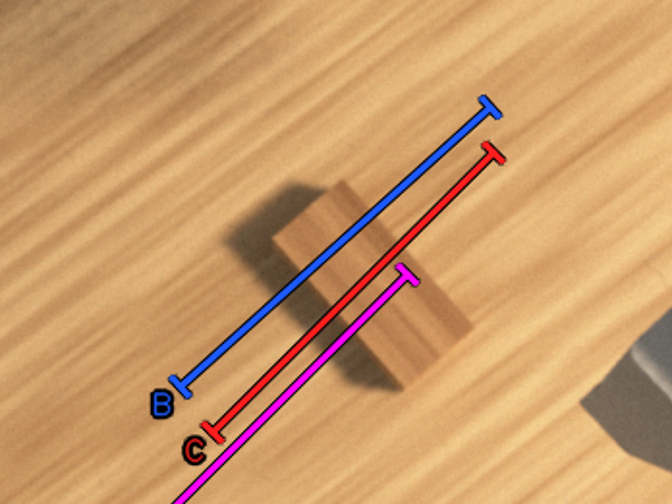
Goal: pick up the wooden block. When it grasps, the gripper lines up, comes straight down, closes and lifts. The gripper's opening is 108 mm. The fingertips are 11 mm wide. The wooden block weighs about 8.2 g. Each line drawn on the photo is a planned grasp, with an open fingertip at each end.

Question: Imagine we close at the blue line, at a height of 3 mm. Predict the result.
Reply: It's held firmly, and lifts cleanly.
